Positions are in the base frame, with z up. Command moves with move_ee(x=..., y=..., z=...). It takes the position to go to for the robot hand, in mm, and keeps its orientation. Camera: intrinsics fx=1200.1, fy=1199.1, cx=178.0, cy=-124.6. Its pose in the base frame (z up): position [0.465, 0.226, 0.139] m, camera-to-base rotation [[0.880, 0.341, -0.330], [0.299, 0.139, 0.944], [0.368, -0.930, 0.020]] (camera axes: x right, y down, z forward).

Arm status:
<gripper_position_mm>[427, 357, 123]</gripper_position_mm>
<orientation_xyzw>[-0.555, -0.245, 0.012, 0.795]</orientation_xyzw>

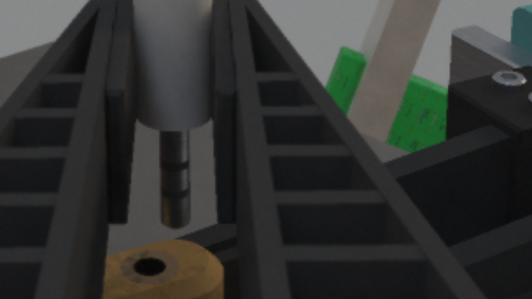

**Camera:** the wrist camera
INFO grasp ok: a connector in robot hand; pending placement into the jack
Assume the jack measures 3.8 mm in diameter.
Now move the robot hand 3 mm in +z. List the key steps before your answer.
Now at [427, 357, 123]
Move by [0, 0, 3]
x: 427 + 0 = 427
y: 357 + 0 = 357
z: 123 + 3 = 126
=> move_ee(x=427, y=357, z=126)
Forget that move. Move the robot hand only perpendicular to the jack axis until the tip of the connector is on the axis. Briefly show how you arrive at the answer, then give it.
Now at [427, 357, 123]
Move by [-2, -2, -2]
x: 427 - 2 = 425
y: 357 - 2 = 355
z: 123 - 2 = 121
=> move_ee(x=425, y=355, z=121)
